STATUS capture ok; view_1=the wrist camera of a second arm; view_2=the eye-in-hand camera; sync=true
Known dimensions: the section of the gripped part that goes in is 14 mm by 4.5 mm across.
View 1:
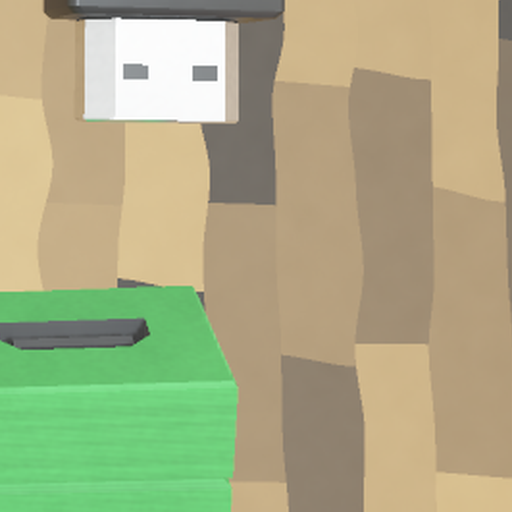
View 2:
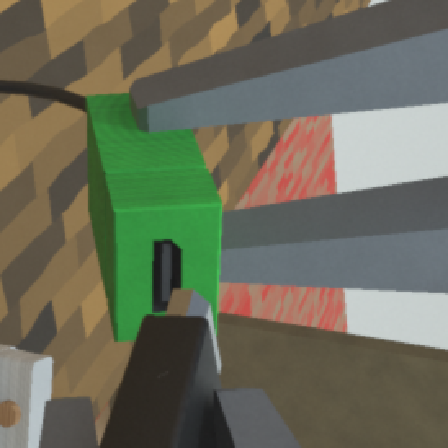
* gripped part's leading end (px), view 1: (159, 122)
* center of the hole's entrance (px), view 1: (73, 334)
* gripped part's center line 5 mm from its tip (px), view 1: (160, 64)
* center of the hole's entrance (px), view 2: (167, 276)
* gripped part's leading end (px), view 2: (199, 332)
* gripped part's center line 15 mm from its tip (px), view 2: (179, 409)
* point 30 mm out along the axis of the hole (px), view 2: (211, 425)
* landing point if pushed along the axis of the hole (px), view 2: (168, 237)
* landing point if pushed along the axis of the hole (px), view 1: (154, 332)
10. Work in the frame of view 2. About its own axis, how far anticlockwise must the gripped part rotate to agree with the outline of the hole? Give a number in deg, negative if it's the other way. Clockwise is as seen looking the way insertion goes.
-11
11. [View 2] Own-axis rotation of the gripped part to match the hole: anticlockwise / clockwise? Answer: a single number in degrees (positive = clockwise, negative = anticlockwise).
11
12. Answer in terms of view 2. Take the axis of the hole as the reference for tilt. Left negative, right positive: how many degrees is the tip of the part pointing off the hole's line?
20°
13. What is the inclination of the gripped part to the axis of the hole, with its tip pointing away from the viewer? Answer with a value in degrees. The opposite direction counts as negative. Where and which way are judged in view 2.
9
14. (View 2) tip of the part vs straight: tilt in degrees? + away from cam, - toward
+9°
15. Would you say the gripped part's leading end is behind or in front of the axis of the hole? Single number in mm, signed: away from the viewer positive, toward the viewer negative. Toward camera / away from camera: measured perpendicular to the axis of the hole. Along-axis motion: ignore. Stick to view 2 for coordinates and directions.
-7.2
